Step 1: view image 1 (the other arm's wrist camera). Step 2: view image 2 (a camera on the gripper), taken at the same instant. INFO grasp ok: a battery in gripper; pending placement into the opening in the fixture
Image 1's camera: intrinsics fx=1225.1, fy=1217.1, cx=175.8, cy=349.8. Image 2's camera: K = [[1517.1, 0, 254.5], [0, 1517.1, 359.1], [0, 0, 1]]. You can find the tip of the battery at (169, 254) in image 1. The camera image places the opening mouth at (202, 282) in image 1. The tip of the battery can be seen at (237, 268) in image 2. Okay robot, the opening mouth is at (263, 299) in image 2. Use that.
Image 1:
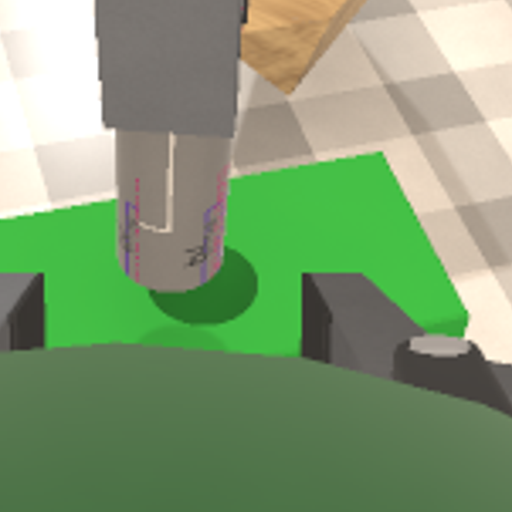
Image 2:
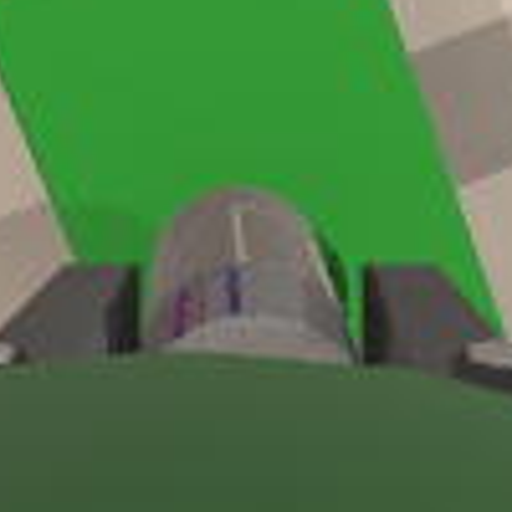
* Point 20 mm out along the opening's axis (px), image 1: (205, 215)
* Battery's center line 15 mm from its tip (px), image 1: (171, 199)
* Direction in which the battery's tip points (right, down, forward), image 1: [-0.03, 0.63, 0.78]
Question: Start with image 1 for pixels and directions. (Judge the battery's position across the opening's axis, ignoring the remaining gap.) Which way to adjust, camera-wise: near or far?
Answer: Far.
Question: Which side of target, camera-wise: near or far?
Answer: Near.
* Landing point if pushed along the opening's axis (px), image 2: (237, 251)
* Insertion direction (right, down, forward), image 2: [-0.01, -0.25, 0.97]
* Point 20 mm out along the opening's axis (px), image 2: (266, 333)
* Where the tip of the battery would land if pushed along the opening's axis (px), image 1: (169, 292)
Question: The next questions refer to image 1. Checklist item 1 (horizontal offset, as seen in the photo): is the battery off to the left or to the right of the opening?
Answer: Left
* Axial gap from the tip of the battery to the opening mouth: 11.8 mm
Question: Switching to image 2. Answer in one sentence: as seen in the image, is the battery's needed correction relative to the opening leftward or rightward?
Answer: Its needed correction is rightward.
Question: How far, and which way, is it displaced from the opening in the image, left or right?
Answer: 3.5 mm left
